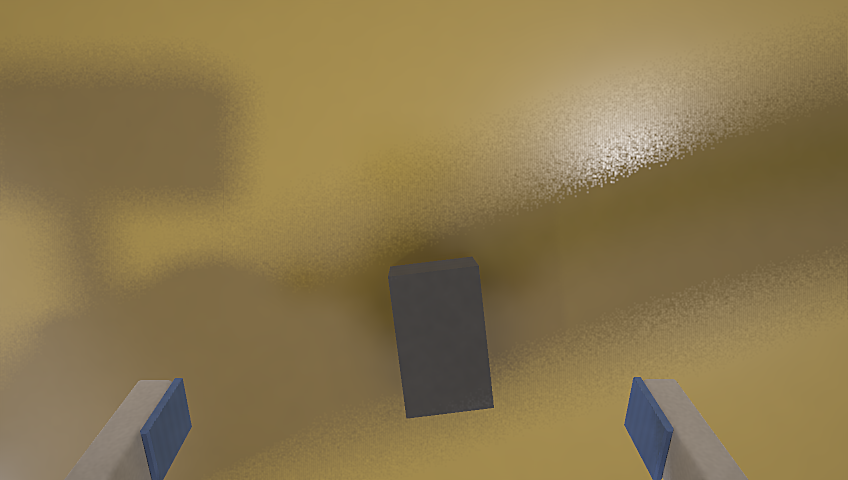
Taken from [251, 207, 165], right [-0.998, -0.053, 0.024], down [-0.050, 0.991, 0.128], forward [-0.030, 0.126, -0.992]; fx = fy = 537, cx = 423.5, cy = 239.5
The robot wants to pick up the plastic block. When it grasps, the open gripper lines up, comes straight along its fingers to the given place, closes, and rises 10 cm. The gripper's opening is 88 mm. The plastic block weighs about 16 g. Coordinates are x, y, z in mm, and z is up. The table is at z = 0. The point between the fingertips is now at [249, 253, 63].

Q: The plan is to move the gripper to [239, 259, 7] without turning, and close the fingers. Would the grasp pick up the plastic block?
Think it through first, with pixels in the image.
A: Open fingertips: [294, 343] and [583, 343]
Their height above the table: 7 mm
Way in: clear.
The fingers overlap it by 11 mm from their tips.
Width at the pads: 27 mm
Once gripped, the pads press on it about 5° from head-on.
Weight: about 16 g
Center of mass: [440, 334]
The pads can hold that.
Answer: Yes

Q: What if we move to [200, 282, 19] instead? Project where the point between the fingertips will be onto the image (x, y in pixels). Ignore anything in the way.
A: [571, 440]

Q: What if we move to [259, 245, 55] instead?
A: [364, 348]

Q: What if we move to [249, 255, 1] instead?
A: [410, 323]
